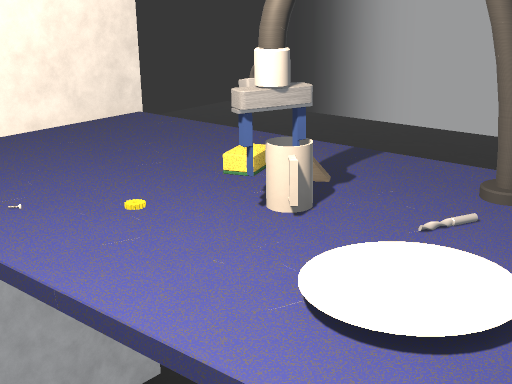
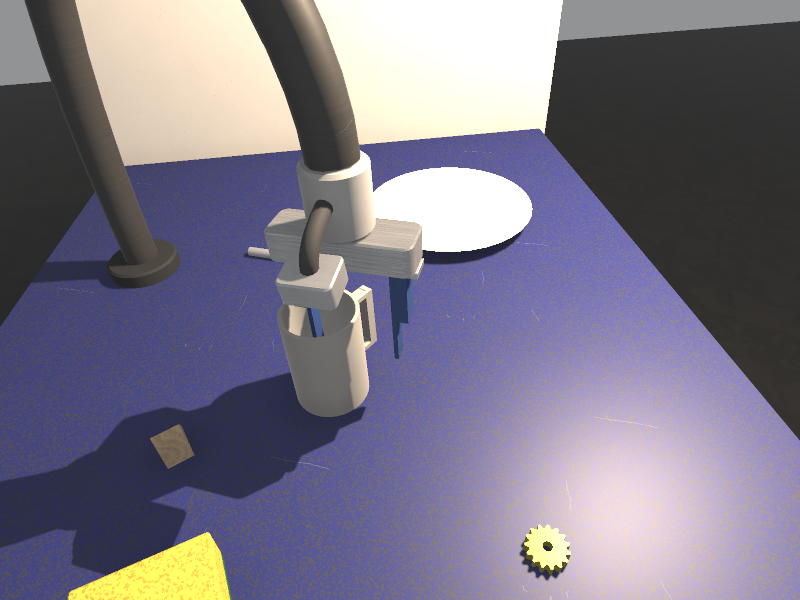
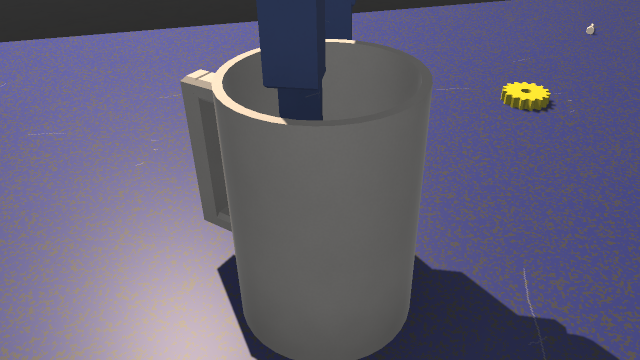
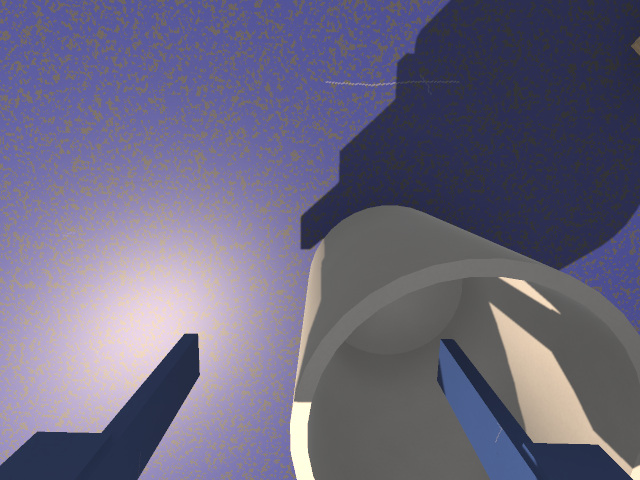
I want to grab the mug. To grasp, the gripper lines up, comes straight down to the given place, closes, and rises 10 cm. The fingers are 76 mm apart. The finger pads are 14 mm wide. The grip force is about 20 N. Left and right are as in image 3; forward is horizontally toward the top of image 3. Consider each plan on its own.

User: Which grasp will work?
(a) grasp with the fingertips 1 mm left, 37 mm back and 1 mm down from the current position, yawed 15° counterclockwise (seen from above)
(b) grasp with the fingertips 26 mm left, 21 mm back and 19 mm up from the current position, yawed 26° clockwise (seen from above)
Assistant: (b)

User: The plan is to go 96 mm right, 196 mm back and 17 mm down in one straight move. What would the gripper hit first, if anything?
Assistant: The mug

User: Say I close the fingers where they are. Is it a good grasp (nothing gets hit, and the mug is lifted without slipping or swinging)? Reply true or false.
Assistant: true

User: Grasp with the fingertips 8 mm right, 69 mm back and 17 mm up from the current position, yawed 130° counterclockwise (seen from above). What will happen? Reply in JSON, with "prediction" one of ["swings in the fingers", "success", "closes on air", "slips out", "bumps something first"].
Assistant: {"prediction": "slips out"}

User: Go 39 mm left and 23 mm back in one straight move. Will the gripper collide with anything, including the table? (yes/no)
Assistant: yes

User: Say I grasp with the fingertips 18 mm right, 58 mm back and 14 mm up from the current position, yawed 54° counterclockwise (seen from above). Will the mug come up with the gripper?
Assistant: Yes

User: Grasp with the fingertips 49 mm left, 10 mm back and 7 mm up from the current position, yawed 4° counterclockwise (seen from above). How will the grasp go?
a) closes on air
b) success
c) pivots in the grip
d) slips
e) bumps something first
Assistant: b

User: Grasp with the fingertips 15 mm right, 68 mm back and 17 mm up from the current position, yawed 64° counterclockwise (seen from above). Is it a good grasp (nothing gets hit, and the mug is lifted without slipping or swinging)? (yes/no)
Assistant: yes

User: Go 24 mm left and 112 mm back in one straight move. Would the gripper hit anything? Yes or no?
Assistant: Yes
